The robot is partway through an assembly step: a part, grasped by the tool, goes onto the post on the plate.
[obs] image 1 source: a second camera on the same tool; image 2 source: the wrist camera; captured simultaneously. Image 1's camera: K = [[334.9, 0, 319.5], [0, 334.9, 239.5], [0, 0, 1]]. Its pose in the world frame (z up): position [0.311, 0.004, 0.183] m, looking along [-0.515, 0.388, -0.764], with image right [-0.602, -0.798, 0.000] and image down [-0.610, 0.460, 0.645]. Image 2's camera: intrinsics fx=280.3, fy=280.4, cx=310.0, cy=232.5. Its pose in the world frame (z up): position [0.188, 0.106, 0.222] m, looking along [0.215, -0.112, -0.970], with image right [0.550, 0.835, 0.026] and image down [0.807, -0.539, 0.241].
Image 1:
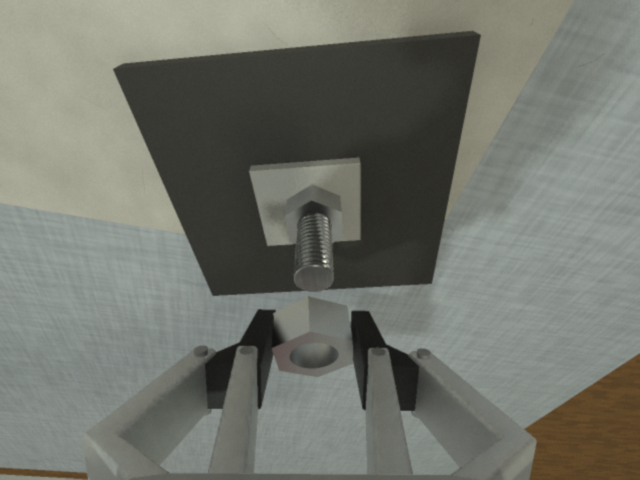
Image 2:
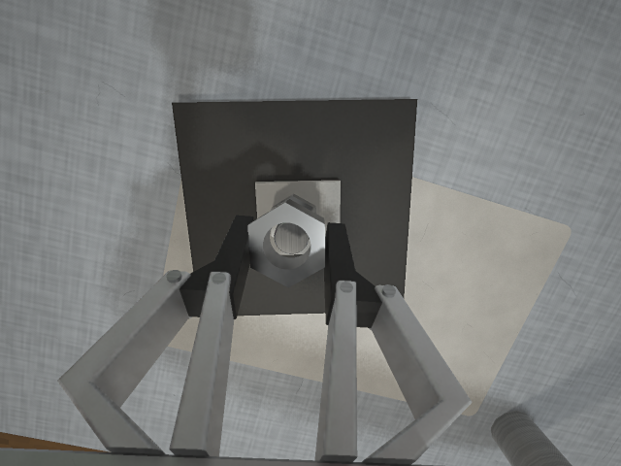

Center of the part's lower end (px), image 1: [312, 321]
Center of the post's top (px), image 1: [313, 279]
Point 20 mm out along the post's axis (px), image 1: [312, 313]
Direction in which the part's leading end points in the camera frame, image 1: [-0.06, -0.67, 0.74]
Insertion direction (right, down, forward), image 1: [0.00, -0.64, 0.76]
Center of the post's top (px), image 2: [291, 238]
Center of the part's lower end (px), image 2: [290, 237]
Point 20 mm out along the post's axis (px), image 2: [289, 248]
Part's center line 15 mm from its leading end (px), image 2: [287, 245]
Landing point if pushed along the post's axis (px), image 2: [292, 228]
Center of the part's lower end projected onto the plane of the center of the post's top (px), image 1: [313, 287]

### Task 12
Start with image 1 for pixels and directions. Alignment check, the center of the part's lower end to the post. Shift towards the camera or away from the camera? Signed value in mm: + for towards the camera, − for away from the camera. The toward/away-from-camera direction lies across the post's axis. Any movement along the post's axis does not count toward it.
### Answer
6
